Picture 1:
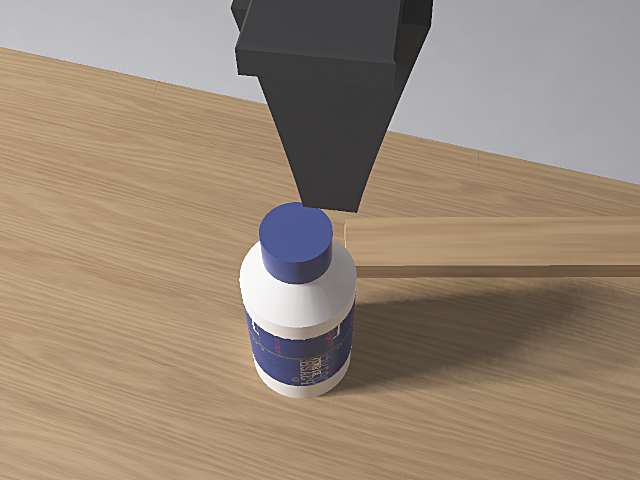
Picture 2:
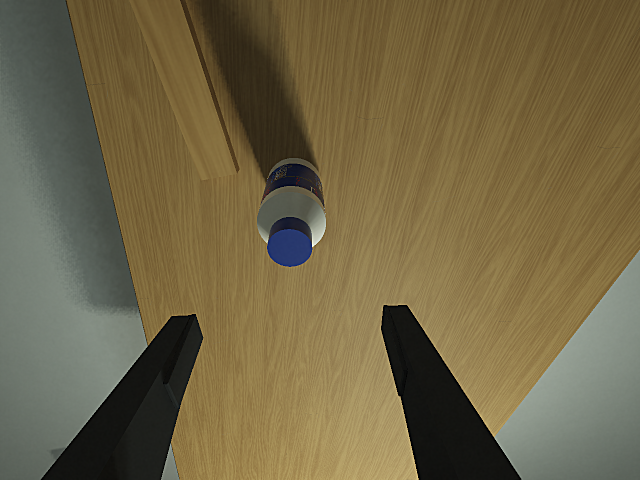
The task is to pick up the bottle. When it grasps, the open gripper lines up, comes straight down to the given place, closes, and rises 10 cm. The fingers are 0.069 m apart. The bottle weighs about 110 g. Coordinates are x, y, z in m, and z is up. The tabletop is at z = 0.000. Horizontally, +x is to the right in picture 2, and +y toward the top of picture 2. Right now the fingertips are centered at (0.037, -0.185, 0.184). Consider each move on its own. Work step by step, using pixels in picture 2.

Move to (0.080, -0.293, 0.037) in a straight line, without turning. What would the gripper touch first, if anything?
Path of the gripper's tip: (291, 321) to (347, 286)
Height above the table: 0.184 m to 0.037 m
Nothing is in the way.
Answer: Nothing

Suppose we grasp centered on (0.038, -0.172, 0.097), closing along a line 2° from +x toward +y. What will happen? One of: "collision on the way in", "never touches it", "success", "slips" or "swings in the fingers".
Open fingertips: (238, 198) and (355, 194)
Their height above the table: 0.097 m
Way in: clear.
Between the pads: nothing. They close 0.011 m to the side of it.
Answer: never touches it

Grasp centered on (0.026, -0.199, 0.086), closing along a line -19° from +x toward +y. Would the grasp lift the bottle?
Open fingertips: (229, 212) and (330, 240)
Their height above the table: 0.086 m
Way in: clear.
The fingers overlap it by 0.019 m from their tips.
Width at the pads: 0.028 m
Once gripped, the pads press on it about 20° from head-on.
Weight: about 110 g
Center of mass: (293, 206), 0.003 m horizontally from the middle of where it's gripped
The pads can hold that.
Answer: Yes
